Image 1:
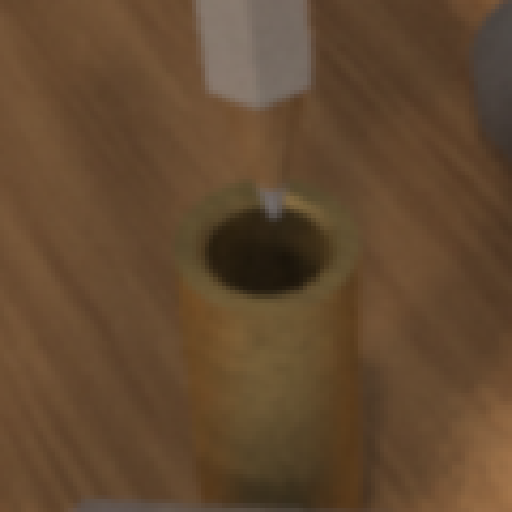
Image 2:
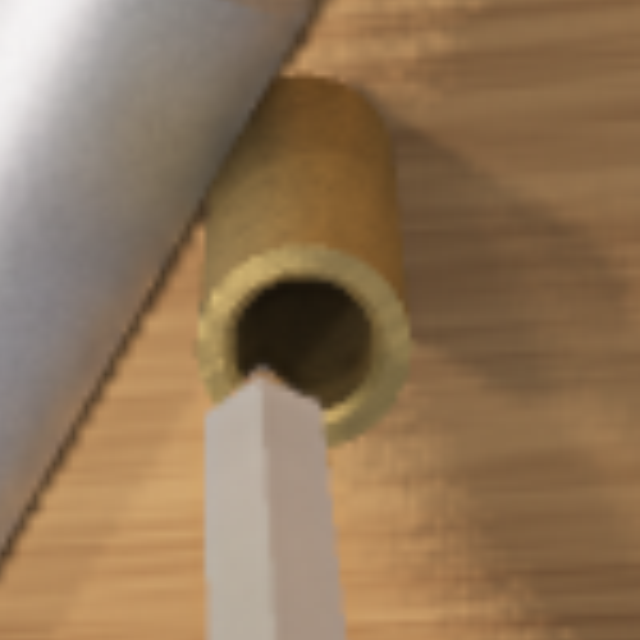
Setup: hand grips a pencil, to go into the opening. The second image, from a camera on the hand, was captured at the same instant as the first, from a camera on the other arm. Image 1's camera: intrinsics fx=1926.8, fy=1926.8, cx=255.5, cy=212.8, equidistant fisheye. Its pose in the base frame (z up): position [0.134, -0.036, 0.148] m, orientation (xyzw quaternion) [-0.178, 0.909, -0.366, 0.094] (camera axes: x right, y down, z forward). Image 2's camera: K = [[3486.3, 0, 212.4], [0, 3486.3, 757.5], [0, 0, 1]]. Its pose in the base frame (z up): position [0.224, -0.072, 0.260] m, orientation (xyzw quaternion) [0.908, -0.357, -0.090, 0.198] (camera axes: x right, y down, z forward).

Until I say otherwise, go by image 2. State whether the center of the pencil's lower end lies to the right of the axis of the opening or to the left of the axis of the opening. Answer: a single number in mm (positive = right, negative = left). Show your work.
Leading end at (262, 373), opening at (303, 349)
Gap along the axis ≈ 5.8 mm
Pushed straight in, it lands at (262, 344)
Its miss has a component of 41.0 px left
Scale that way ≈ 15.47 px/mm
Offset = 41.0 / 15.47 = 2.7 mm
Answer: -2.7
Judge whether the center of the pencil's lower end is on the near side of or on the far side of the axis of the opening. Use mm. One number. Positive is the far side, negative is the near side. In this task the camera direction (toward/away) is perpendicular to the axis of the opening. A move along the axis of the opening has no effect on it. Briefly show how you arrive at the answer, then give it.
Image 2: leading end at (262, 373), opening at (303, 349)
Image 1: leading end at (275, 213), opening at (266, 243)
Let g be the gap along the axis, d the offset away from image 2's camera, and s the offset to the right in image 2
s ≈ -2.6 mm
In image 2 it looks 1.5 mm out along the axis: 0.32 g + 0.95 d + 0.02 s = 1.5
In image 1 it looks 2.1 mm out along the axis: 0.69 g + 0.27 d + 0.67 s = 2.1
Solving: g = 5.7 mm, d = -0.3 mm
Answer: -0.3
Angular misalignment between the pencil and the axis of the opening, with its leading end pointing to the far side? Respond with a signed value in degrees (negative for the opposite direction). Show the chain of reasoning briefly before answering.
Leading end at (262, 373)
30 mm back along its center line: (271, 534)
If it were straight, that would be at (256, 549)
The difference has a component of 15.8 px to the near side
At about 16.85 px/mm, that's 15.8 / 16.85 = 0.9 mm
Its tail end leans asin(0.9 / 30) = 2° that way, so its leading end points to the far side
Answer: 2
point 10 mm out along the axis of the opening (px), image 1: (261, 146)
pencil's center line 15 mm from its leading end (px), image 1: (258, 52)
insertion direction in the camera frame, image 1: [0.04, 0.70, 0.71]
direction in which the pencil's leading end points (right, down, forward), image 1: [0.08, 0.71, 0.70]
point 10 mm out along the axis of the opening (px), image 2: (304, 400)
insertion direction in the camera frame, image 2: [0.02, -0.42, 0.91]
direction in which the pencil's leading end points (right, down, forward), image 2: [0.00, -0.40, 0.92]
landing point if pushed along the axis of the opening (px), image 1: (277, 268)
